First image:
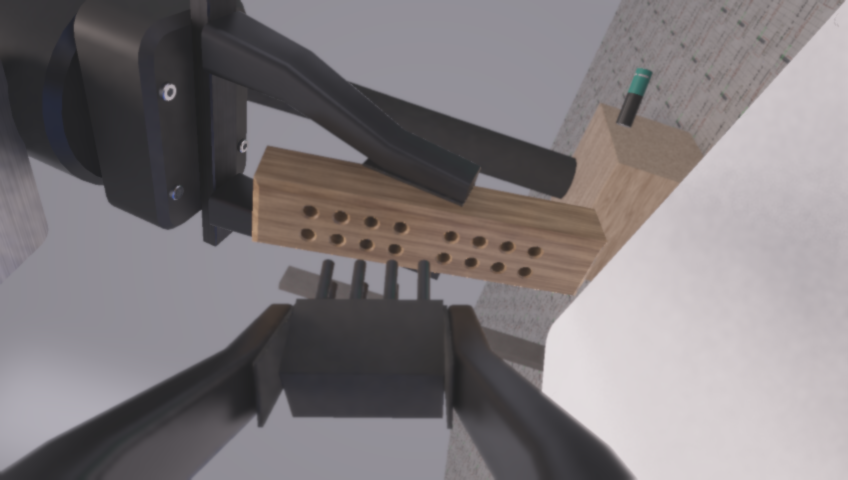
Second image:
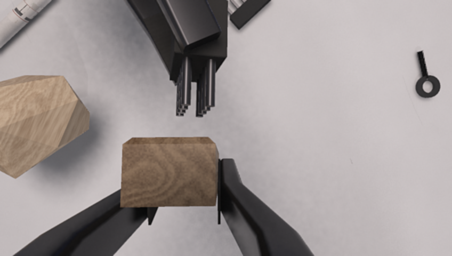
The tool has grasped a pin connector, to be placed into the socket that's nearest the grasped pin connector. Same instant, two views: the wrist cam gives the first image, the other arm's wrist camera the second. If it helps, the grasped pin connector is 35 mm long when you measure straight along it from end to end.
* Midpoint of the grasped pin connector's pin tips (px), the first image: (377, 274)
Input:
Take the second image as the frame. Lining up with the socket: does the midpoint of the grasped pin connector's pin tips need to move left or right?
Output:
Left
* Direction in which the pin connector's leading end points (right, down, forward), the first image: [0.01, -0.67, 0.74]
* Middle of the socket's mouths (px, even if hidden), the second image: (183, 143)
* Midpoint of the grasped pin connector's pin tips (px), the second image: (193, 111)
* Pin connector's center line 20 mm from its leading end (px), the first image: (370, 337)
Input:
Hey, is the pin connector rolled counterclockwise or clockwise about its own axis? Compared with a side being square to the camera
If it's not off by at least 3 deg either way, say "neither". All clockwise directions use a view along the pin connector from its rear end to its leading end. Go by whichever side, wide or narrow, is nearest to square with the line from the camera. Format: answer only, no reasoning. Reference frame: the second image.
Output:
Counterclockwise
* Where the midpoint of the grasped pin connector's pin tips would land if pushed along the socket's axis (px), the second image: (193, 144)
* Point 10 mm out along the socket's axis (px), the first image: (349, 257)
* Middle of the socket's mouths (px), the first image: (353, 231)
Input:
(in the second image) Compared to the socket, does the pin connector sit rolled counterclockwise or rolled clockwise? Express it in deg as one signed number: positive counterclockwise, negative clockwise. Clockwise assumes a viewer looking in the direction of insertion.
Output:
13
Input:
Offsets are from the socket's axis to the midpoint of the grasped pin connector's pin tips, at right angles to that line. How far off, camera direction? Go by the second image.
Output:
7.4 mm too far from the camera.
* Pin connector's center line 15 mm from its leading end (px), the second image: (194, 71)
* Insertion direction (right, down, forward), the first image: [0.01, -0.65, 0.76]
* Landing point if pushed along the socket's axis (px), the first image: (380, 244)
